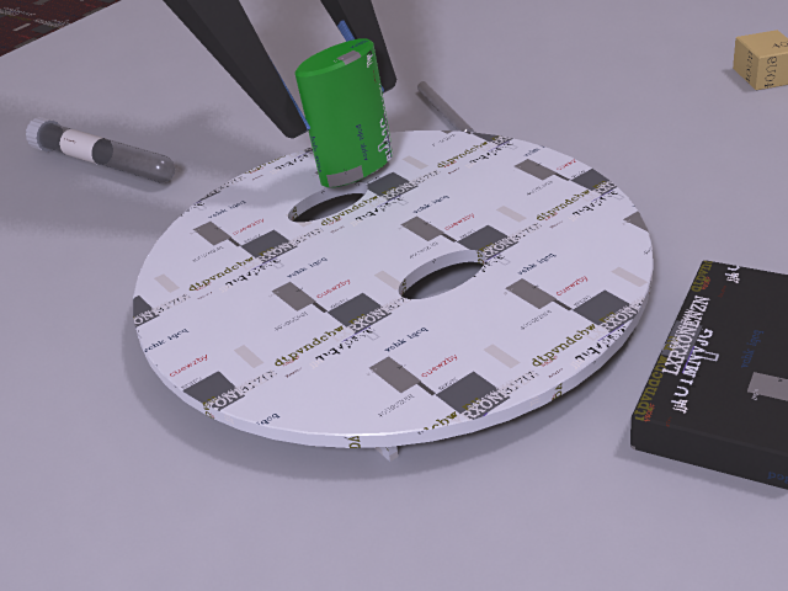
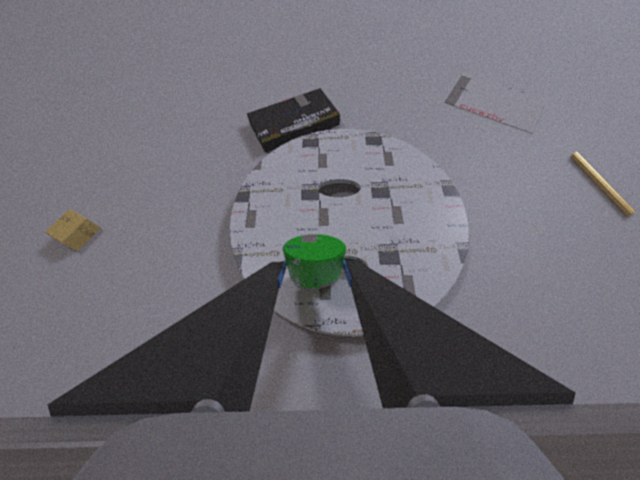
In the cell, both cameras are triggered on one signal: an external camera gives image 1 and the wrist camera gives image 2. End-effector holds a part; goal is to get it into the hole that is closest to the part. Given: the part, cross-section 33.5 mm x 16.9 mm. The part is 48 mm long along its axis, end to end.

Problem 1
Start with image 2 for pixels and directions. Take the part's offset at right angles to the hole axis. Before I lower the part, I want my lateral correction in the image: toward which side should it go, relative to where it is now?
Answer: The right.

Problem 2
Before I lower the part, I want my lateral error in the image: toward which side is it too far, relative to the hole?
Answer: The left.

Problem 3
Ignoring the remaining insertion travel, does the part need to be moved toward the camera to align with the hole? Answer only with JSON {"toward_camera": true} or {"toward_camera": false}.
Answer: {"toward_camera": false}

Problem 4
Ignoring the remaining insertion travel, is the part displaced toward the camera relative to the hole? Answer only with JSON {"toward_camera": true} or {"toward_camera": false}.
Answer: {"toward_camera": true}

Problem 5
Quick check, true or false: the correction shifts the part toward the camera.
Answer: False

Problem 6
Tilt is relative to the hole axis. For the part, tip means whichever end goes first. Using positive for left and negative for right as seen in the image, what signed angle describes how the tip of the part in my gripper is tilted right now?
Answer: 2.6°

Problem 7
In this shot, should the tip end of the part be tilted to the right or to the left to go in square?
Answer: It should be tilted to the right.
